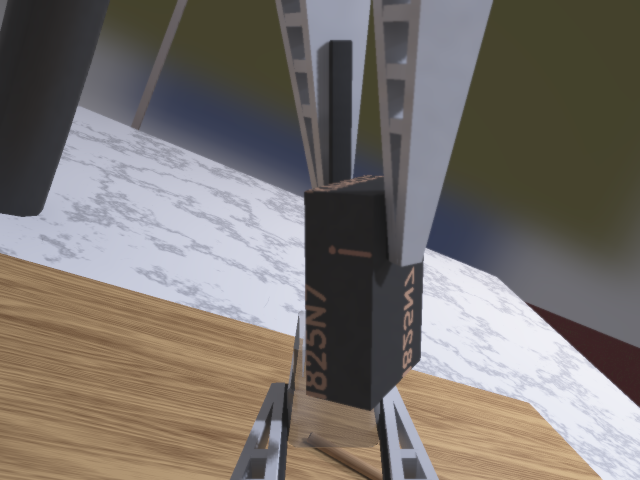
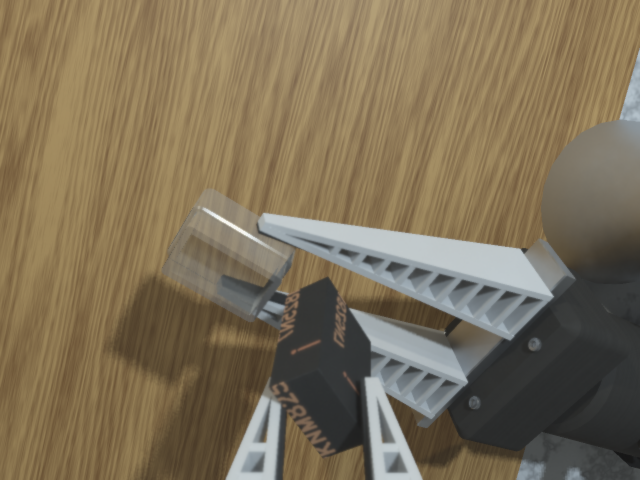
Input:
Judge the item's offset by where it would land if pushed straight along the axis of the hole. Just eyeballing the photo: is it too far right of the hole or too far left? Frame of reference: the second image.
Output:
It's too far right.

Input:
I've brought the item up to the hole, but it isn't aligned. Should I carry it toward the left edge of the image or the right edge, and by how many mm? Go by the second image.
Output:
The left edge, 34 mm

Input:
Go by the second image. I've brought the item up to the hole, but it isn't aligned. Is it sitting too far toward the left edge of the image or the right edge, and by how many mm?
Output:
The right edge, 34 mm

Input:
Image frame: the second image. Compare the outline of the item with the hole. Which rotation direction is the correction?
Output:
Counterclockwise

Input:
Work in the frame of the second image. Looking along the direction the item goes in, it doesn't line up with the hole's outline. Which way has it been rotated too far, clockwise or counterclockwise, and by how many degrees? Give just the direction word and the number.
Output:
clockwise 28

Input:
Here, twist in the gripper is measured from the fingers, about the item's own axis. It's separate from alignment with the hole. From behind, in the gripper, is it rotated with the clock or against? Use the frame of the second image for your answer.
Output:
against

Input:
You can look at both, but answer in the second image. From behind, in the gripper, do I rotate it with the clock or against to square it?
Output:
with

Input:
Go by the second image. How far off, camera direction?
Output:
3 mm too far from the camera.

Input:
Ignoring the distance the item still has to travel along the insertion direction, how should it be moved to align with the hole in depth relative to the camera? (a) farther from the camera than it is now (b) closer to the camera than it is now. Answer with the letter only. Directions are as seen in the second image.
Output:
b

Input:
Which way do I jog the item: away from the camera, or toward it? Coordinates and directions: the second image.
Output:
toward

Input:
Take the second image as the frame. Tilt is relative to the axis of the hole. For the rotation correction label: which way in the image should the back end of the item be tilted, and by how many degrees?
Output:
Left, 2°
